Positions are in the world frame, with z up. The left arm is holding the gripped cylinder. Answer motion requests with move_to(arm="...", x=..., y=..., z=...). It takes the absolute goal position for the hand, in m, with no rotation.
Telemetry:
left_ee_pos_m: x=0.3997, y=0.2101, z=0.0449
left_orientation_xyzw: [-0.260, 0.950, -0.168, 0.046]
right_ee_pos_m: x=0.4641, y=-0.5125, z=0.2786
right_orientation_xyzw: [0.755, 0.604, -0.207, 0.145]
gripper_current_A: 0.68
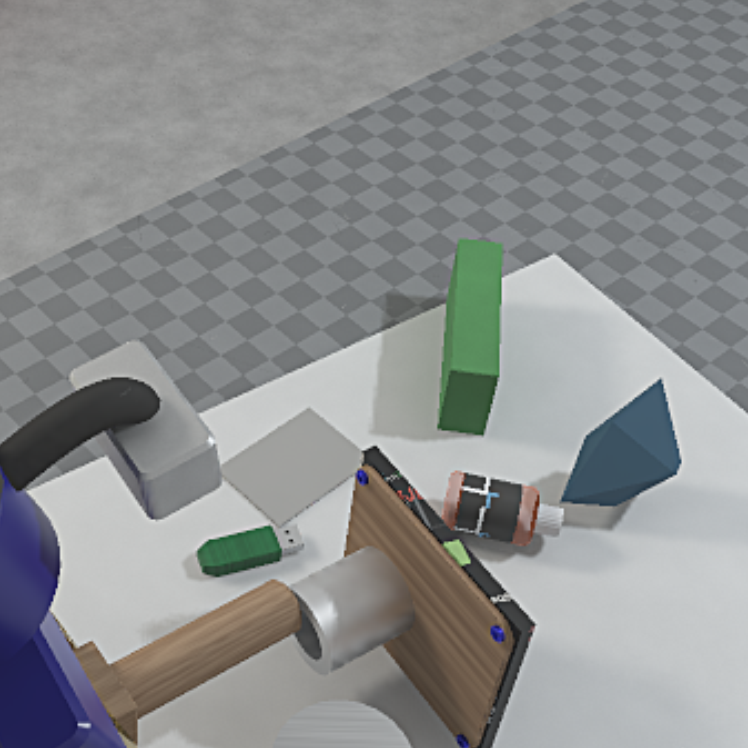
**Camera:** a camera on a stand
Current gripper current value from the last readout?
0.68 A

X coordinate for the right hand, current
0.4641

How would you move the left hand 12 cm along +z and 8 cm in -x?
move_to(arm="left", x=0.3197, y=0.2101, z=0.1649)
